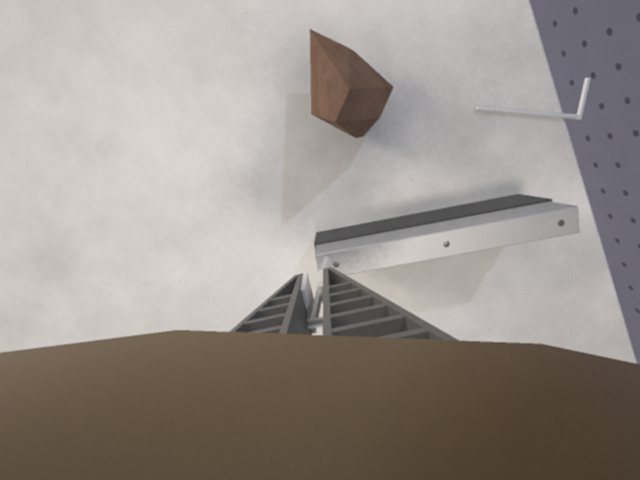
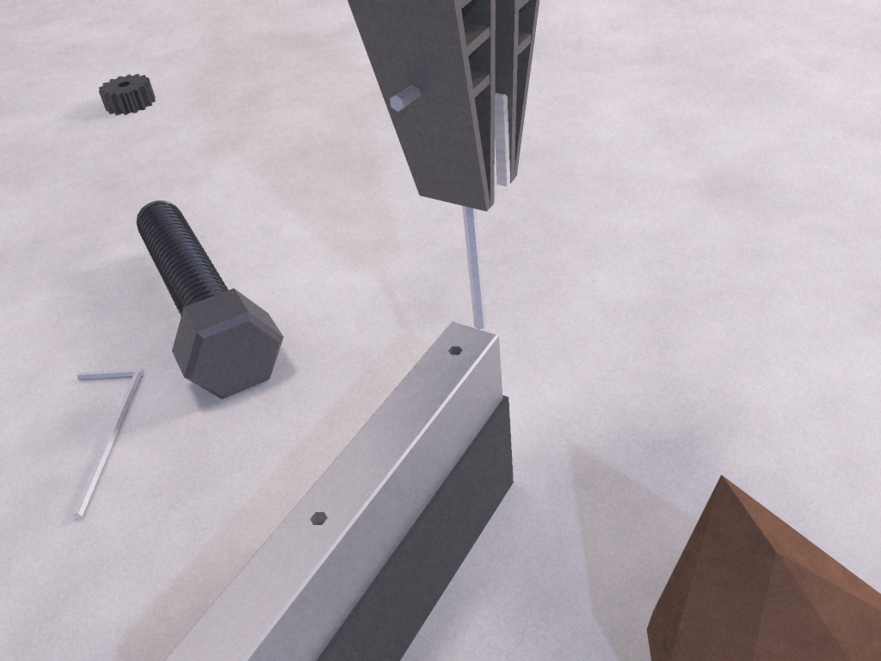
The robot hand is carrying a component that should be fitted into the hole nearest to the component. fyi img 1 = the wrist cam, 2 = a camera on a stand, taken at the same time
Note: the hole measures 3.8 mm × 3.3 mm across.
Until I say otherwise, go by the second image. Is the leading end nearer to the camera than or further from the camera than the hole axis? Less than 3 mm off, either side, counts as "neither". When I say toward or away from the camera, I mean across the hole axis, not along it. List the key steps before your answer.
The second image: leading end at (480, 326), hole at (455, 350)
The first image: leading end at (326, 259), hole at (336, 264)
Let g be the gap along the axis, d the offset away from the second image's camera, and s the offset to the right in the second image
s ≈ 6.8 mm
In the second image it looks 5.3 mm out along the axis: 0.75 g + 0.66 d - 0.01 s = 5.3
In the first image it looks -4.6 mm across the axis (right is positive): -0.77 d - 0.64 s = -4.6
Solving: g = 6.9 mm, d = 0.3 mm
Final answer: neither
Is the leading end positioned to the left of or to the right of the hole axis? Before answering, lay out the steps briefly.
Leading end at (480, 326), hole at (455, 350)
Gap along the axis ≈ 6.9 mm
Pushed straight in, it lands at (482, 347)
Its miss has a component of 27.1 px to the right
Scale that way ≈ 3.97 px/mm
Offset = 27.1 / 3.97 = 6.8 mm
Final answer: right
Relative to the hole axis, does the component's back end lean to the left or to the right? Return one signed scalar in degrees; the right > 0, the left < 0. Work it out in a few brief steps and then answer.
Leading end at (480, 326)
30 mm back along its center line: (470, 217)
If it were straight, that would be at (472, 223)
The difference has a component of 1.3 px to the left
At about 4.46 px/mm, that's 1.3 / 4.46 = 0.3 mm
Its back end leans asin(0.3 / 30) = 1° that way, so its leading end points to the right
Final answer: -1
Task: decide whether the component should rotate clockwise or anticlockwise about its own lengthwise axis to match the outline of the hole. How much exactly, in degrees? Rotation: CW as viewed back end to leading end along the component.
Unclear from this view: somewhere between 11° clockwise and 17° anticlockwise. I'd look again from closer, or from another side.
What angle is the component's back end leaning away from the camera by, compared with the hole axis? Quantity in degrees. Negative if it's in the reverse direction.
+5
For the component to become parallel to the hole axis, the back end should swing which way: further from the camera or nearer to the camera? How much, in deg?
nearer, 5°
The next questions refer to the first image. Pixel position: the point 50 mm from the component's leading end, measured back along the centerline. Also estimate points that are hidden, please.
(317, 303)
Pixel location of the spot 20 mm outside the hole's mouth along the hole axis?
(337, 275)
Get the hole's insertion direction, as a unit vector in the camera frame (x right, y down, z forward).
[0.03, -0.20, 0.98]
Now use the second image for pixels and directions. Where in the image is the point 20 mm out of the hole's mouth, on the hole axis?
(448, 287)
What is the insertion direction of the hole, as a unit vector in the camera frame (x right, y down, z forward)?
[0.09, 0.76, 0.64]
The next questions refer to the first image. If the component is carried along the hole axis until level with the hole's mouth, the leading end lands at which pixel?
(326, 255)
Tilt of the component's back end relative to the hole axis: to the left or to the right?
left
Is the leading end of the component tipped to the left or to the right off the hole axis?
right
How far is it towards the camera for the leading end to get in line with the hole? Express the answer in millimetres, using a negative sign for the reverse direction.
-4.8
